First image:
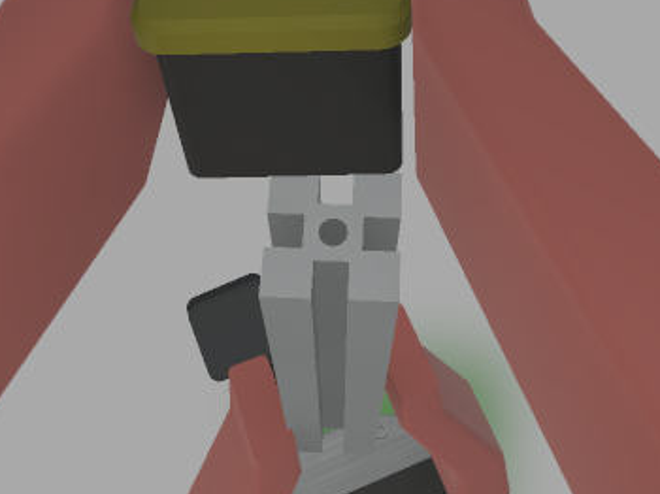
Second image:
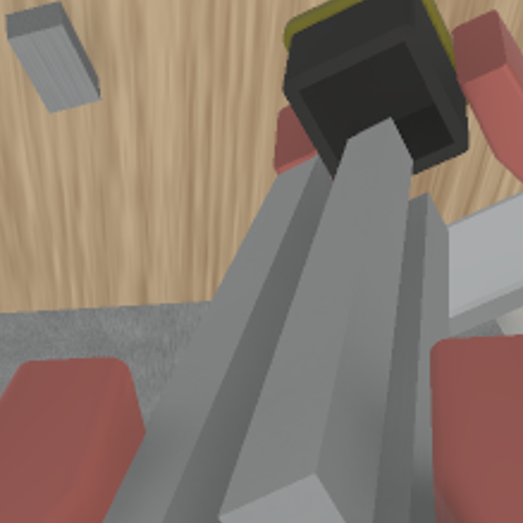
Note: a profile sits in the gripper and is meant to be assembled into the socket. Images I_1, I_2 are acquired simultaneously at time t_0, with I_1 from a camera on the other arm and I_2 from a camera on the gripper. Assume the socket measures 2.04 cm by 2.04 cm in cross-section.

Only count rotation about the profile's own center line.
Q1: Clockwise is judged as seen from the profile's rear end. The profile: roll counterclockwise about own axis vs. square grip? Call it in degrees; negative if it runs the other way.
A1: 23
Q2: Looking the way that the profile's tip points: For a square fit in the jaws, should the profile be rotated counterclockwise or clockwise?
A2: Clockwise
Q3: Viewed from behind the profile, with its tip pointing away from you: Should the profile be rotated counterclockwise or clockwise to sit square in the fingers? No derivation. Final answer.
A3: Clockwise
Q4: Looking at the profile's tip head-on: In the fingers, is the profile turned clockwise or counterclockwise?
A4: Clockwise
